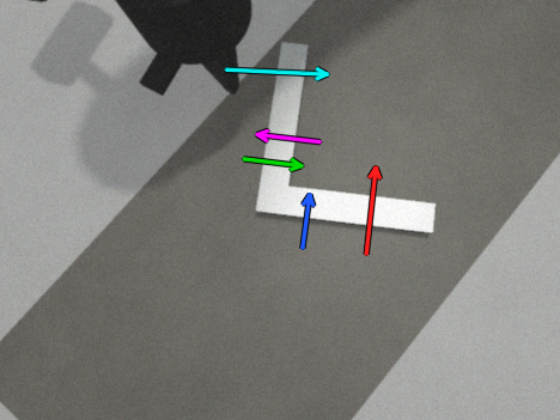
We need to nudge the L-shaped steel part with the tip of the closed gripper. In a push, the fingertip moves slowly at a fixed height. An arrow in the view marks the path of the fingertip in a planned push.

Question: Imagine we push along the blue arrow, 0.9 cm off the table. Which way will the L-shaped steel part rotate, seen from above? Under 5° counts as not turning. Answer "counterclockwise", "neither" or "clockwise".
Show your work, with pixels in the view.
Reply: The push goes from (302, 247) to (309, 195).
In the view, it goes mostly up.
The center of mass is at (316, 164).
The push's line passes through the center of mass.
Pushing up, through the center of mass, slides it with almost no turn.
Answer: neither
